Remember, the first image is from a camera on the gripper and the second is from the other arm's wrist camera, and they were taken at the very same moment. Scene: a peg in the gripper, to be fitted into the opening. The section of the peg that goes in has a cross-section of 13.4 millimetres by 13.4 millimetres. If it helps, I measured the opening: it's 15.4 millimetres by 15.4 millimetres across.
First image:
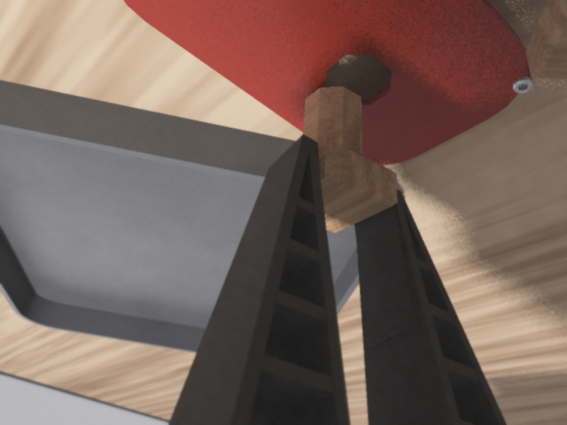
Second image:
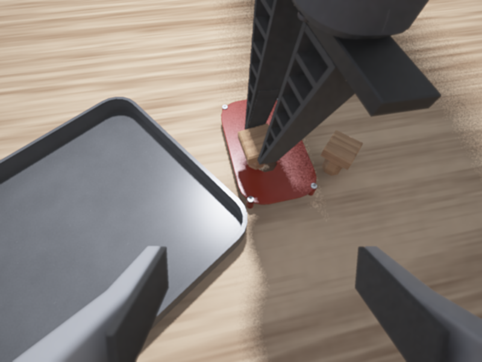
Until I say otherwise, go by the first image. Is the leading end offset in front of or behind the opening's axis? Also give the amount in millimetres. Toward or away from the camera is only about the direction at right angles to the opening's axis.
Behind, 4 mm
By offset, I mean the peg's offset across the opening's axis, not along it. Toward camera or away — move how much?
4 mm toward the camera.
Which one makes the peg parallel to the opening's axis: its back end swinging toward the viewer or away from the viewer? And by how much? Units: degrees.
Toward, 7 degrees
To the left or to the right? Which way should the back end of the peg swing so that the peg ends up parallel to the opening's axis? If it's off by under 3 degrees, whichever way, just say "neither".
neither
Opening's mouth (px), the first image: (358, 81)
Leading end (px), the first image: (333, 102)
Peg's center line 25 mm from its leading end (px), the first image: (331, 191)
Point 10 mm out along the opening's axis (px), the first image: (357, 111)
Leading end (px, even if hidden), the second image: (256, 160)
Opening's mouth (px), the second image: (265, 162)
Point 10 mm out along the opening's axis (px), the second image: (267, 154)
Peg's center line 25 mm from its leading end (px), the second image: (258, 143)
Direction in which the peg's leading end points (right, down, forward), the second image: [0.01, 0.37, 0.93]
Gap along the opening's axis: 3 mm
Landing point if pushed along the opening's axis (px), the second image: (256, 163)
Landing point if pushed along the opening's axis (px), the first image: (334, 94)
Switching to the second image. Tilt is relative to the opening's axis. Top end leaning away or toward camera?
toward
